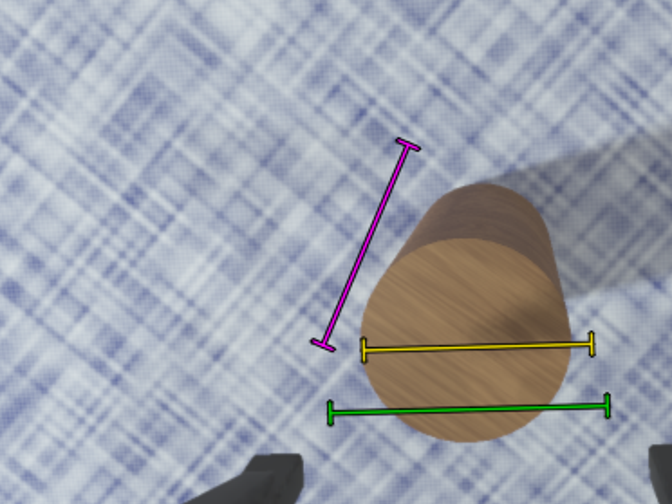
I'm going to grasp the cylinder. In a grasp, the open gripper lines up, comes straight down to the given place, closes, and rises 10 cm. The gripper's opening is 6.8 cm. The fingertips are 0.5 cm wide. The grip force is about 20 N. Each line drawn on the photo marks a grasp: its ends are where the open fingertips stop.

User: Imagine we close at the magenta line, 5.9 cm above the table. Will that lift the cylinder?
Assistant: No.
